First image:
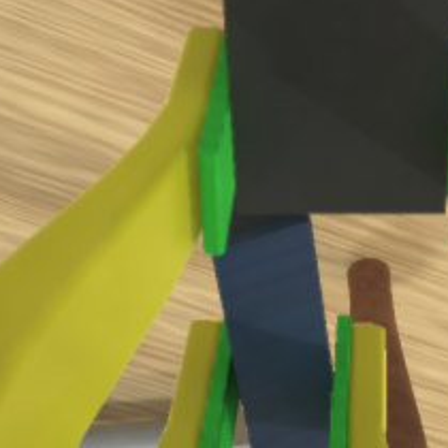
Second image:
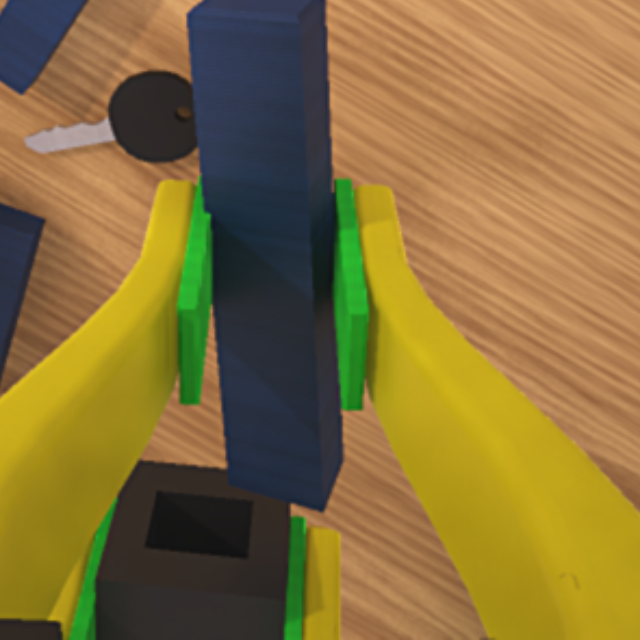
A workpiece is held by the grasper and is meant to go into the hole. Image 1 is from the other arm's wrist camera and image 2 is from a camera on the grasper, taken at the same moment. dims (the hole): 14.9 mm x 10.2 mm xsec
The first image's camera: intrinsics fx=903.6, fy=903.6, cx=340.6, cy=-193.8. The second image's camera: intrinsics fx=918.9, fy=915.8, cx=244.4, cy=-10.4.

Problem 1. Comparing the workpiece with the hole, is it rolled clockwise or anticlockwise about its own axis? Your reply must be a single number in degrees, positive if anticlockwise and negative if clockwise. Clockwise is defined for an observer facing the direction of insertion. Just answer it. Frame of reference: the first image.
-17
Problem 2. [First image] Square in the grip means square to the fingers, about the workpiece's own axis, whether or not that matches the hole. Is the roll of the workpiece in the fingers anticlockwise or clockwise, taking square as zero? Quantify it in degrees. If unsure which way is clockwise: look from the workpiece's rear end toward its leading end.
clockwise, 20 degrees
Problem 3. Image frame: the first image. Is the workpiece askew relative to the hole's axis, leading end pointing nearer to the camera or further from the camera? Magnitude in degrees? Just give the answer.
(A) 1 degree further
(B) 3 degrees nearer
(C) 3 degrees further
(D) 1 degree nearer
C
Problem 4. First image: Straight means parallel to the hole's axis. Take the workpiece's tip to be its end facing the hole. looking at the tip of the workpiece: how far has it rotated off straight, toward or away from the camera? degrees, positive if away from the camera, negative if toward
+3°
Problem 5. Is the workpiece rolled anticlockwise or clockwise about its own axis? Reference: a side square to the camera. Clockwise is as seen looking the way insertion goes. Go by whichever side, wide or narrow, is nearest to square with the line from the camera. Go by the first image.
clockwise
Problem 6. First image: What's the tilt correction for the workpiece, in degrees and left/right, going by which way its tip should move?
5° right
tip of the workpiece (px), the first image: (254, 207)
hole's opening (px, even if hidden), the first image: (341, 149)
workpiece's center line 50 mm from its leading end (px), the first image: (294, 440)
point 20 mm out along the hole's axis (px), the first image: (341, 253)
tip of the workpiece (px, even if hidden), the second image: (287, 476)
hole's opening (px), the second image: (200, 523)
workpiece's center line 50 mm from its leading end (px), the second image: (267, 167)
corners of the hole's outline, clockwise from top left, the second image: (156, 490), (253, 500), (247, 559), (143, 548)
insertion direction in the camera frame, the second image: [-0.03, 0.96, 0.29]
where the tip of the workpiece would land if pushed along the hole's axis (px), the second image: (283, 533)
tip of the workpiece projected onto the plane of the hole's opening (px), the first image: (251, 151)
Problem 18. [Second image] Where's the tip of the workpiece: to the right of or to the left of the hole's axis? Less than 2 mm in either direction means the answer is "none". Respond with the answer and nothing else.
right
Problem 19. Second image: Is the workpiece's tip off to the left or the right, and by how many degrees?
The right, 6°
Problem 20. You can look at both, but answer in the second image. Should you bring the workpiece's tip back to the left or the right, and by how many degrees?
The left, 6°
